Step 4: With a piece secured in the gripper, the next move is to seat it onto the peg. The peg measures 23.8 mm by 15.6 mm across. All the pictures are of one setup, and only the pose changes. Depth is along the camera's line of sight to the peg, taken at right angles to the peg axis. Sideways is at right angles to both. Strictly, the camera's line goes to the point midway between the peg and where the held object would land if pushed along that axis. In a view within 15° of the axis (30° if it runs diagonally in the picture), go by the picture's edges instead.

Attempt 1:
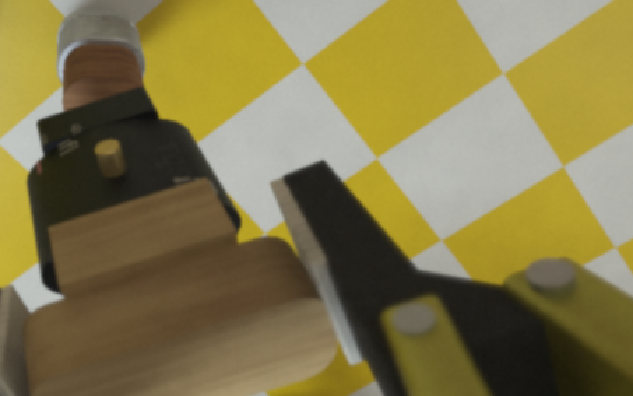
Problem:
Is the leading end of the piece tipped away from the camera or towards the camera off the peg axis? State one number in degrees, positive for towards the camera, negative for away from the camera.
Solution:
4.6
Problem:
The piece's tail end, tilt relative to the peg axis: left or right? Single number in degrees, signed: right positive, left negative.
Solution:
7.7
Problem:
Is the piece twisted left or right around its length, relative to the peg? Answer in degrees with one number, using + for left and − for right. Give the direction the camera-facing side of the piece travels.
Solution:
18.1

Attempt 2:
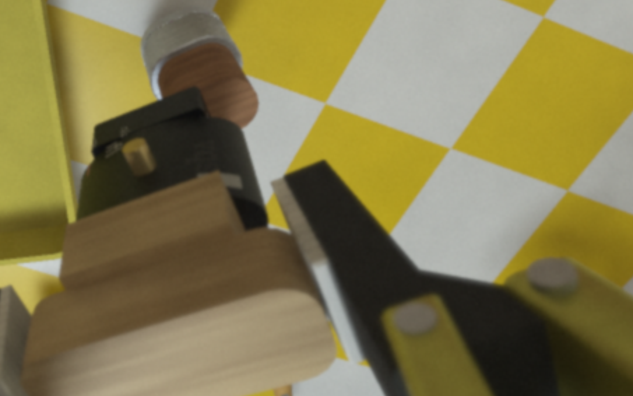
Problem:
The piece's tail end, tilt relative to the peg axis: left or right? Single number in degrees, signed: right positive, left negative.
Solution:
-5.1
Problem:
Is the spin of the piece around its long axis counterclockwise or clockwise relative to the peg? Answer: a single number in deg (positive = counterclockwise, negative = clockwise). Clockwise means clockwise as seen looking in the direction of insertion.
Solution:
0.0

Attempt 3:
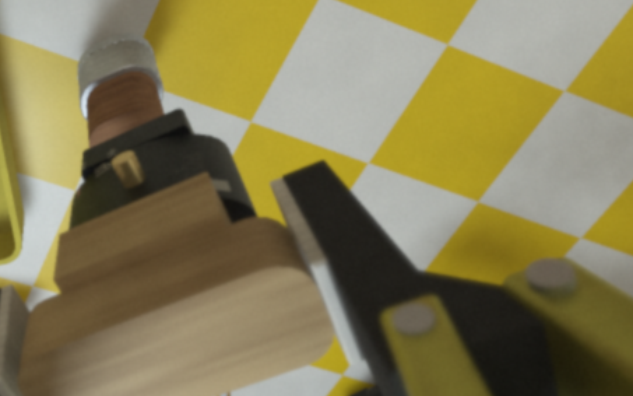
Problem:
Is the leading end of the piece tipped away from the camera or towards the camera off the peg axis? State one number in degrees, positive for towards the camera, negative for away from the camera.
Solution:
-6.3
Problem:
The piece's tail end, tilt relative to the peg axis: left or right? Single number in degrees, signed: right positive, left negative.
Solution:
-2.2
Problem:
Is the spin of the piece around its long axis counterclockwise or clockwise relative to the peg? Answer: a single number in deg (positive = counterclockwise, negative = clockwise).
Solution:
1.6

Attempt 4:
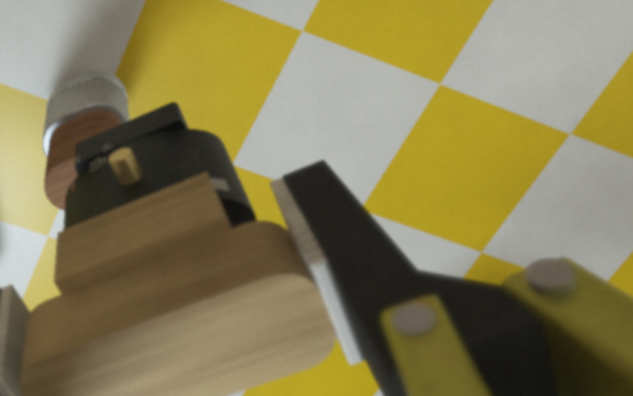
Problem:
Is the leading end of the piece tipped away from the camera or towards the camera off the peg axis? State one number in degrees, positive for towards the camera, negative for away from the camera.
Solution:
0.0
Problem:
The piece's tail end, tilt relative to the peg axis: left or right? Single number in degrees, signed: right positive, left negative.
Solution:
0.0
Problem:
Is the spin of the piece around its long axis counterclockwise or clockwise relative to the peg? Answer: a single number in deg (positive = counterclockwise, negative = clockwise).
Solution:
0.0

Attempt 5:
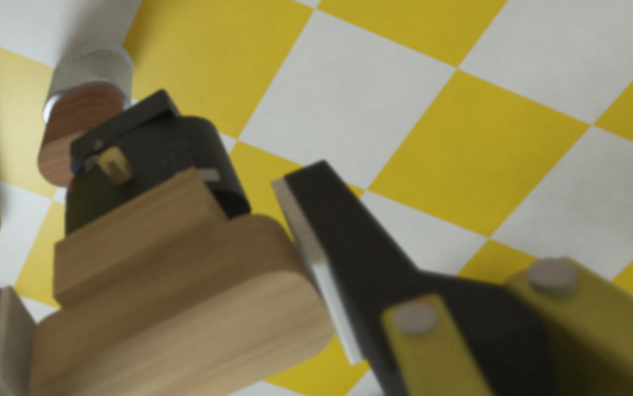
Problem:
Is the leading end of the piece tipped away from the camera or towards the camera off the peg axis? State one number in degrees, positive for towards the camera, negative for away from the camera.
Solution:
-2.8
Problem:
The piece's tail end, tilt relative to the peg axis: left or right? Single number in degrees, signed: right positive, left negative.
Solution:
5.3
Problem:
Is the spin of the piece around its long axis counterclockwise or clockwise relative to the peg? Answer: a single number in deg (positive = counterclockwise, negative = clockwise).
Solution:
8.4
